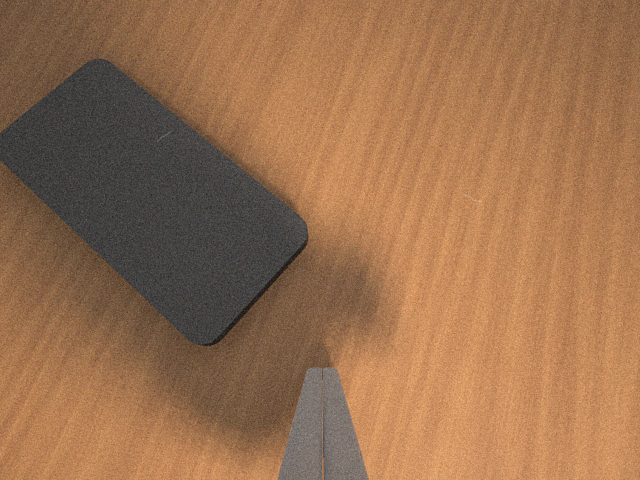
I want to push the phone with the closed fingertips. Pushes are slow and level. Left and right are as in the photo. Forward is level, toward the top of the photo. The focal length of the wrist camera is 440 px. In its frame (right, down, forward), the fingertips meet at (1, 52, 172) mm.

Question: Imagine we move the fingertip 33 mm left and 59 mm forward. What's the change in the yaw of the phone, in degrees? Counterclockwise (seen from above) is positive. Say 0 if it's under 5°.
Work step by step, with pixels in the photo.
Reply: The push goes from (322, 372) to (245, 230).
In the photo, it goes mostly up.
The center of mass is at (148, 189).
The push's line passes right of the center of mass.
Pushing up, right of the center of mass, turns it counterclockwise.
Answer: 8

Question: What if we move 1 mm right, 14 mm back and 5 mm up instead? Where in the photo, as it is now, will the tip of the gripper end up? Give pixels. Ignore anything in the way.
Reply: (324, 411)
